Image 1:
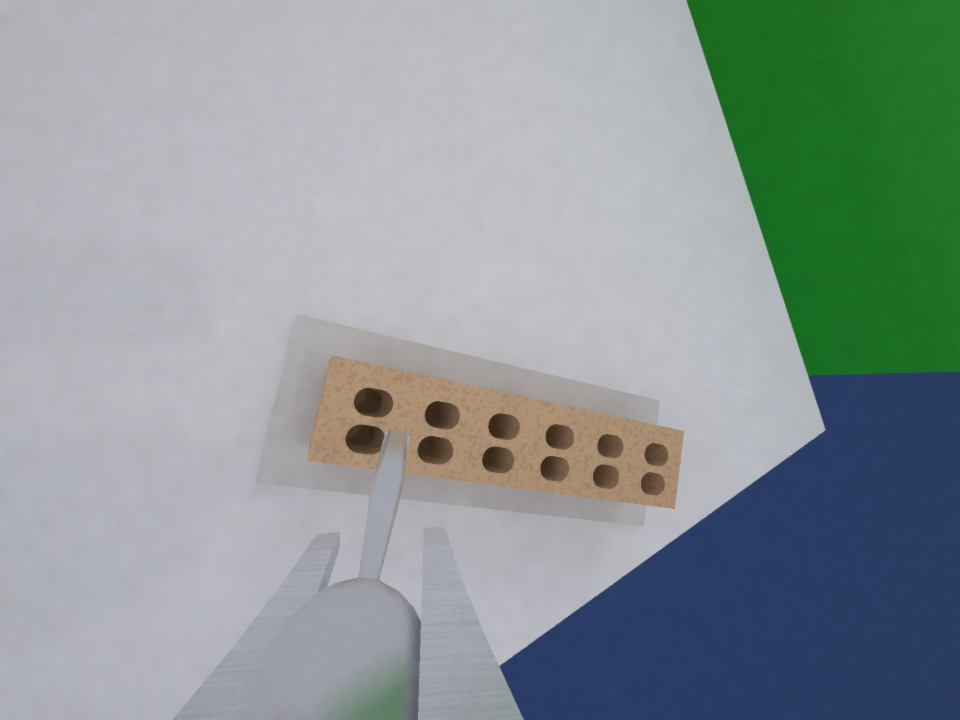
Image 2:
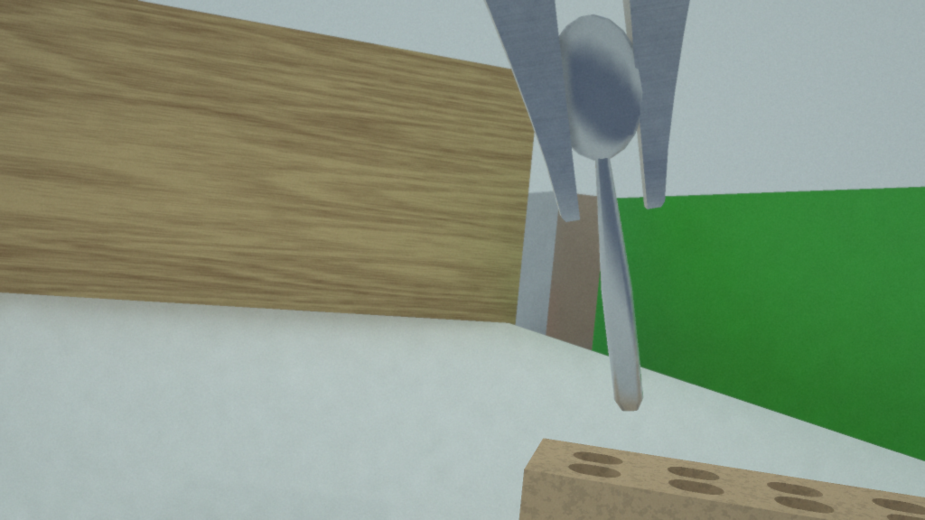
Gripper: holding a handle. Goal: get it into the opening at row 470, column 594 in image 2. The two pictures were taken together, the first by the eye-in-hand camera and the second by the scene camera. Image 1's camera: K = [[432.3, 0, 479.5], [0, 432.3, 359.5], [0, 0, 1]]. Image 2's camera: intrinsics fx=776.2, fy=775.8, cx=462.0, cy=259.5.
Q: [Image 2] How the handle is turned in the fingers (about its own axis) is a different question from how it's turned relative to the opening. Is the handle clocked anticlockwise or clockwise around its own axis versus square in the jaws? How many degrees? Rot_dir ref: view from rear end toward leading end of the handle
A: 13° clockwise

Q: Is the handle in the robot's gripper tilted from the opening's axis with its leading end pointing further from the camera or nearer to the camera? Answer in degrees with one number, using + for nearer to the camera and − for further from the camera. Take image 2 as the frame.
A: -18

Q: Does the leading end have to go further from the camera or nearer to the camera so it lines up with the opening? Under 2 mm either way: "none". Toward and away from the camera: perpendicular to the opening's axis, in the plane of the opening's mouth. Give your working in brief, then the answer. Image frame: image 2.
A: Leading end at [629, 408], opening at [594, 470]
Gap along the axis ≈ 20.2 mm
Pushed straight in, it lands at [623, 469]
Its miss has a component of 4.9 px further from the camera
Scale that way ≈ 0.82 px/mm
Offset = 4.9 / 0.82 = 6.0 mm
Final answer: Nearer
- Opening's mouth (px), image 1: [365, 439]
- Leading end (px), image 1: [397, 433]
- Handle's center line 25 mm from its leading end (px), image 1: [392, 460]
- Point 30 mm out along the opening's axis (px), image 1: [374, 448]
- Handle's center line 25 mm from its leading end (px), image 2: [622, 339]
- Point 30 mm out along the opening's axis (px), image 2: [603, 378]
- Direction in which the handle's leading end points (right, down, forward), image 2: [0.16, 0.95, 0.28]
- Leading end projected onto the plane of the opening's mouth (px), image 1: [389, 428]
